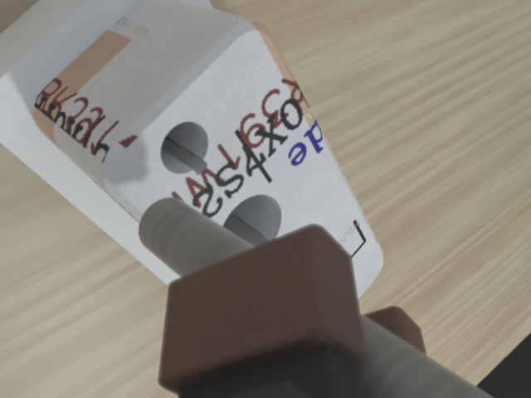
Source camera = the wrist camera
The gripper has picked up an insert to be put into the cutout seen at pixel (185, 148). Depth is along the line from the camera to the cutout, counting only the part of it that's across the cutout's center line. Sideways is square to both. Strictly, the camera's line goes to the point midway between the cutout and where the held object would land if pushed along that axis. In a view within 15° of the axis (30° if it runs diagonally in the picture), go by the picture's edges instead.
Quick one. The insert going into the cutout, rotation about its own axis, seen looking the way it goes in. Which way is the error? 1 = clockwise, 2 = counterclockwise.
2

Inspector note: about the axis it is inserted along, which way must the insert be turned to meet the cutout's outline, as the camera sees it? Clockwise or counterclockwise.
clockwise

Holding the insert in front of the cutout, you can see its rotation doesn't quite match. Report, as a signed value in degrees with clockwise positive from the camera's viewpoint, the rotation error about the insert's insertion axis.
-6 degrees

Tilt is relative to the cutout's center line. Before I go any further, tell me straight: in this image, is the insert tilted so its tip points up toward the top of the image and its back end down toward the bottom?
No

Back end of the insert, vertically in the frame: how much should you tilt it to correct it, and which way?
3°, down

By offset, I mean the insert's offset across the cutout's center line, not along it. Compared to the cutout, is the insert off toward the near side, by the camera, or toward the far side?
Toward the near side, 1 mm.

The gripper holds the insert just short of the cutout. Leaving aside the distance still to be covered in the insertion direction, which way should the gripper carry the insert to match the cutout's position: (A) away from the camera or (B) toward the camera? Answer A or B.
A

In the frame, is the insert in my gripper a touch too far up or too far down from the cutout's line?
down

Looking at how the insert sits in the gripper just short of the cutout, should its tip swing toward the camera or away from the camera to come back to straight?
Its tip should swing 5° toward the camera.

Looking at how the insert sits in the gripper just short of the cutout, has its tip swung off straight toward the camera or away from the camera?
Its tip has swung 5° away from the camera.
